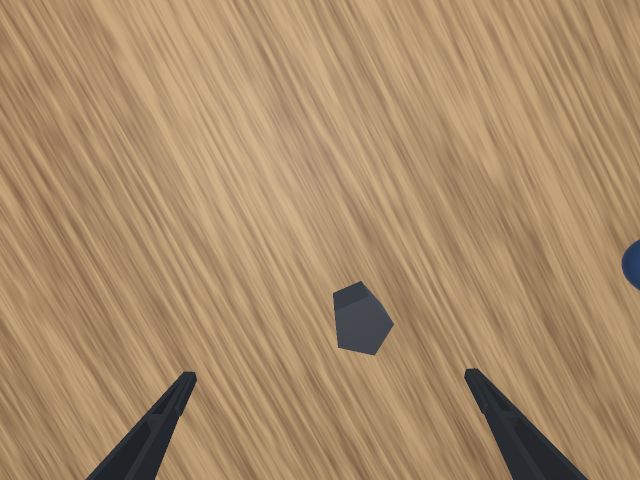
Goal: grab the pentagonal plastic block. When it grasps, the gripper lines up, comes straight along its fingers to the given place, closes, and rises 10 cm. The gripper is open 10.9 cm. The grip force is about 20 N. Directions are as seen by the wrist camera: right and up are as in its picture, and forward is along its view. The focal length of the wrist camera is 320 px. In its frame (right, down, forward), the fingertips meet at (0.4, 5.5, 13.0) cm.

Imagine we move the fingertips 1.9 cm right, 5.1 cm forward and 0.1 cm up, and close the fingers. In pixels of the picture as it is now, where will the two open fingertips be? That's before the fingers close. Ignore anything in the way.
(264, 336) and (457, 333)

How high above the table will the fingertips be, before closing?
4.1 cm

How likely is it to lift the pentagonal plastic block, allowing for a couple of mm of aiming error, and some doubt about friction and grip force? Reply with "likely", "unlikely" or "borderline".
borderline
